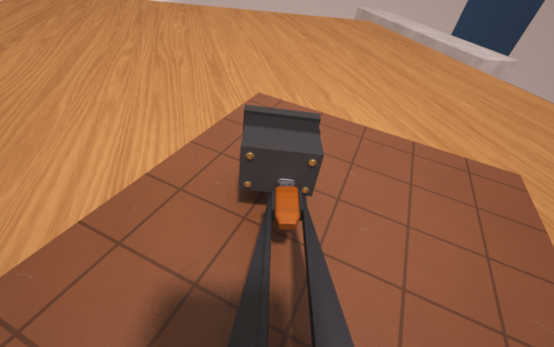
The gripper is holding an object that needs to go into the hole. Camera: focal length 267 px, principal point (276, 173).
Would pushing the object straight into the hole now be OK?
Not yet. Turn the object 7 degrees clockwise, as seen from its tail end. Then push it straight in.
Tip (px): (286, 182)
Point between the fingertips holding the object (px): (286, 196)
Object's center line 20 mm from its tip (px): (287, 206)
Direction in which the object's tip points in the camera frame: [0.01, -0.64, 0.77]
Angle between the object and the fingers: 0 degrees
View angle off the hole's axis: 42 degrees

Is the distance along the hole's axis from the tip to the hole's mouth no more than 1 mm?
Yes
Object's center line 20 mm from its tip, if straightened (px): (287, 206)
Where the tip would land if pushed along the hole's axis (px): (286, 182)
